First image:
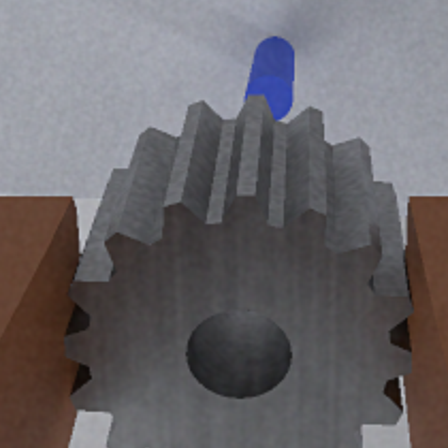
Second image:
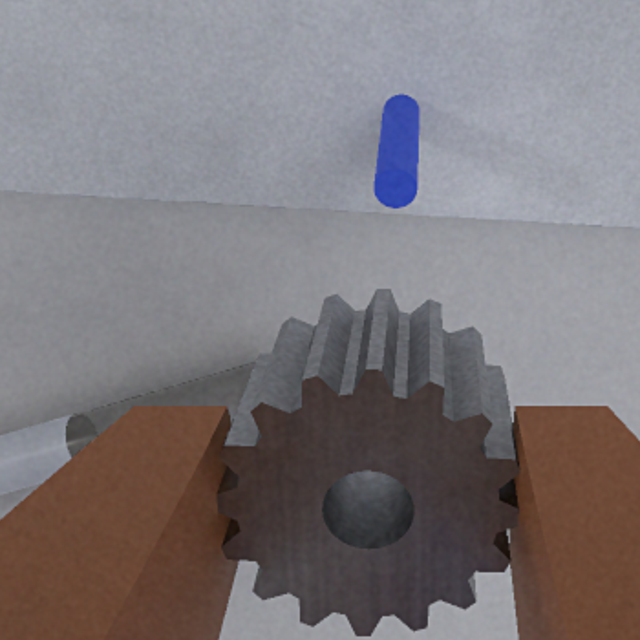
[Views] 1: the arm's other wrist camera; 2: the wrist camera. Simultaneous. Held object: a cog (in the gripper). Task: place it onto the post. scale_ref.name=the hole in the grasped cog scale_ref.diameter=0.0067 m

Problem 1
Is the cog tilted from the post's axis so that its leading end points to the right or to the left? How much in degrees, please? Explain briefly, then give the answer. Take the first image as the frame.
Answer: Leading end at (250, 232)
10 mm back along its center line: (243, 309)
If it were straight, that would be at (243, 284)
The difference has a component of 0.6 px to the left
At about 14.86 px/mm, that's 0.6 / 14.86 = 0.0 mm
Its rear end leans asin(0.0 / 10) = 0° that way
=> 0°
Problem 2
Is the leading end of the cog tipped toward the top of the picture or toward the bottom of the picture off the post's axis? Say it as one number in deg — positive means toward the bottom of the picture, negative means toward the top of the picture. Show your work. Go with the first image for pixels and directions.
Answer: Leading end at (250, 232)
10 mm back along its center line: (243, 309)
If it were straight, that would be at (243, 284)
The difference has a component of 25.8 px toward the bottom of the picture
At about 14.03 px/mm, that's 25.8 / 14.03 = 1.8 mm
Its rear end leans asin(1.8 / 10) = 10° that way, so its leading end points toward the top of the picture
=> -10
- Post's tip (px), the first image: (268, 99)
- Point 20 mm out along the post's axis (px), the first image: (262, 145)
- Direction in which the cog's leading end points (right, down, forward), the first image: [0.00, -0.35, 0.94]
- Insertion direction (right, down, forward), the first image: [0.00, -0.18, 0.98]
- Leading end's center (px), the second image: (378, 409)
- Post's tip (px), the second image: (395, 188)
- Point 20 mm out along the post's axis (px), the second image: (389, 269)
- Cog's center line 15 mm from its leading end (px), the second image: (368, 510)
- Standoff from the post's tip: 44.2 mm
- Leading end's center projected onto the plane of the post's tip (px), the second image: (395, 187)
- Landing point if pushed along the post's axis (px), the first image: (268, 100)
